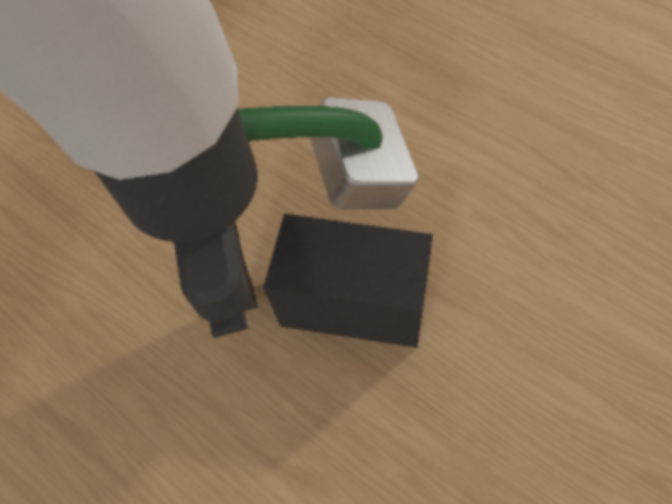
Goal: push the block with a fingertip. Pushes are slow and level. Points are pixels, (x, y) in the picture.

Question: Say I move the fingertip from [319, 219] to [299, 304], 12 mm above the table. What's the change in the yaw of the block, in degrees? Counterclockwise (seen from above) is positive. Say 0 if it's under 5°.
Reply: 51
